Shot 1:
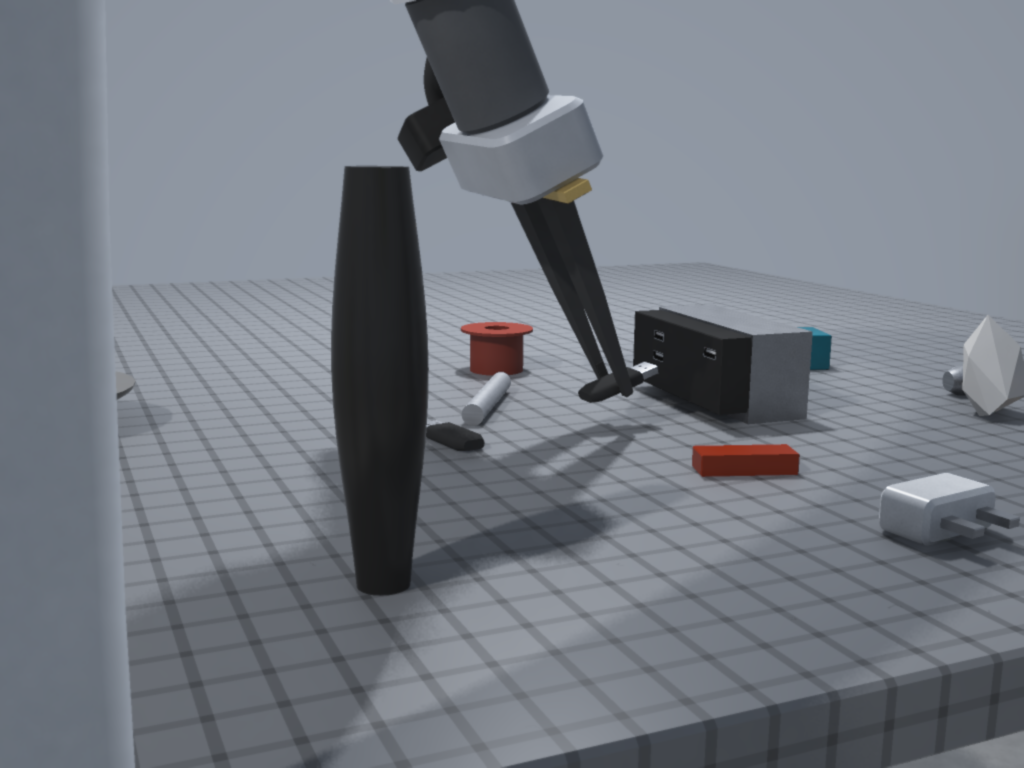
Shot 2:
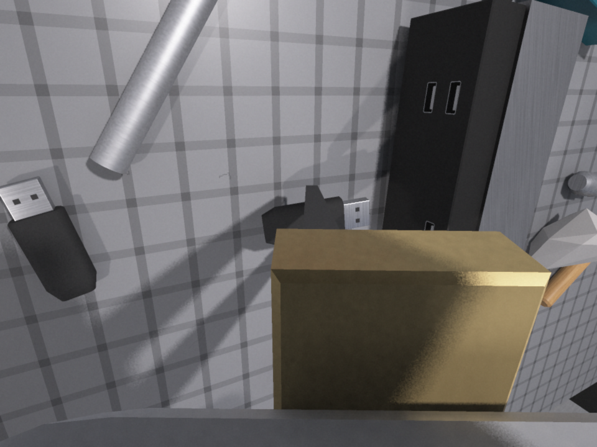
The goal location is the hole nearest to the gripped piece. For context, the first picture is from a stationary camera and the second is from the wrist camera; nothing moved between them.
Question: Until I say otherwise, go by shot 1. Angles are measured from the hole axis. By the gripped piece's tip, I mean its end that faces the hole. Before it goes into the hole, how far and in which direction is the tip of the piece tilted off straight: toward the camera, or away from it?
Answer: 6° away from the camera

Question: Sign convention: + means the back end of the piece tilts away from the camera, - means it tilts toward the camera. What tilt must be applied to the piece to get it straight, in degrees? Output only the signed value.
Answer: +6

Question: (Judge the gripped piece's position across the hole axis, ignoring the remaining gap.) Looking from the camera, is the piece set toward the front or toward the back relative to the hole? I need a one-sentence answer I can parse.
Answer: It is set toward the back.

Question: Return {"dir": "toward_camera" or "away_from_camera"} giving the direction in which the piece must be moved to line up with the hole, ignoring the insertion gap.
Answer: {"dir": "toward_camera"}

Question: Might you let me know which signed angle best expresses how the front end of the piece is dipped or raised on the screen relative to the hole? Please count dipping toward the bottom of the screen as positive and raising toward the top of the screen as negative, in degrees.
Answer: -17°

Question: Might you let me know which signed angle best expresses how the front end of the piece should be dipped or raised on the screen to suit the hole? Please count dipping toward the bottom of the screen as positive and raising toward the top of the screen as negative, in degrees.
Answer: +17°

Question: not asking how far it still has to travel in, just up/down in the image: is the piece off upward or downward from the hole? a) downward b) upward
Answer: a

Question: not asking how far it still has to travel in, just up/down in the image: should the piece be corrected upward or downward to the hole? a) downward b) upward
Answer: b

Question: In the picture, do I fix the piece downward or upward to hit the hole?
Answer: Fix it upward in the picture.
